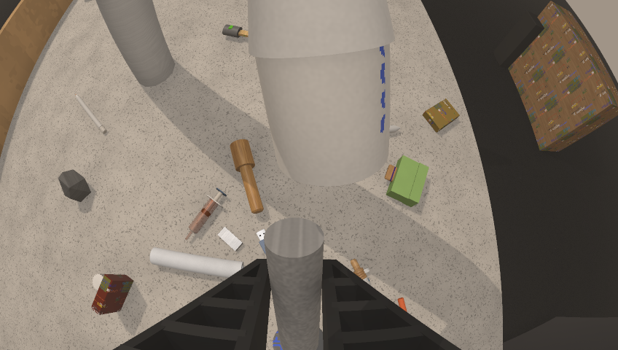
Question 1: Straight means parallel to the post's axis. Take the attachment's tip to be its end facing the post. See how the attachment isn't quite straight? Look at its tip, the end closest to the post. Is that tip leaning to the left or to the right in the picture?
Right

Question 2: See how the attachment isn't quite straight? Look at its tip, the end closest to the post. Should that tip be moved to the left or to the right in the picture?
Left

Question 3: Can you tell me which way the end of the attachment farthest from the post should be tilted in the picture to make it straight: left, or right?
Right

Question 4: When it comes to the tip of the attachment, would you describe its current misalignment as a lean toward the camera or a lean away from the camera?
Away

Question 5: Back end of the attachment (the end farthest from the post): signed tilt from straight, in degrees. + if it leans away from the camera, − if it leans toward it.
-8°

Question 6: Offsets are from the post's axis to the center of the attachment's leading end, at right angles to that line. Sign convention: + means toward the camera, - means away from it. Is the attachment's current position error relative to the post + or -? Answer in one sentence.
The error is -.

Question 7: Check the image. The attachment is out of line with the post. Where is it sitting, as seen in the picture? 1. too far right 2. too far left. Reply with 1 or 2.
1
